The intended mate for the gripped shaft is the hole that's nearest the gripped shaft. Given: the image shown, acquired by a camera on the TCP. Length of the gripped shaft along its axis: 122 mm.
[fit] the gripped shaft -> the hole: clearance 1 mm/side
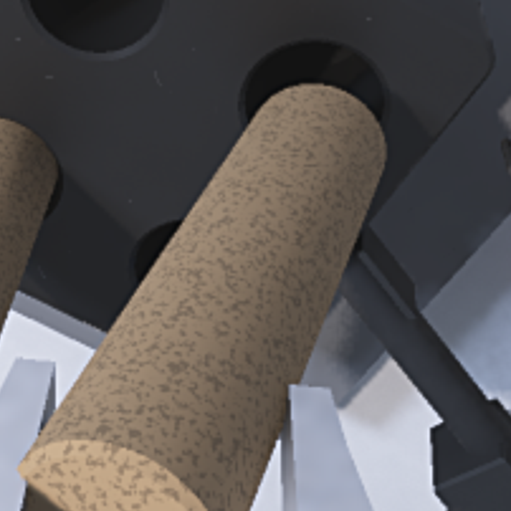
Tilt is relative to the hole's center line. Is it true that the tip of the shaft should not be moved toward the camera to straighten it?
No
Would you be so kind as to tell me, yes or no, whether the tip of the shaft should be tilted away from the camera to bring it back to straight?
No
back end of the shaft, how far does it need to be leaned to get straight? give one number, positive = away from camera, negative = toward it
+6°
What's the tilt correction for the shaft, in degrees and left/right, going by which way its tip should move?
12° left
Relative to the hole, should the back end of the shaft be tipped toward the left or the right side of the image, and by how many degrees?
Toward the right side, 12 degrees
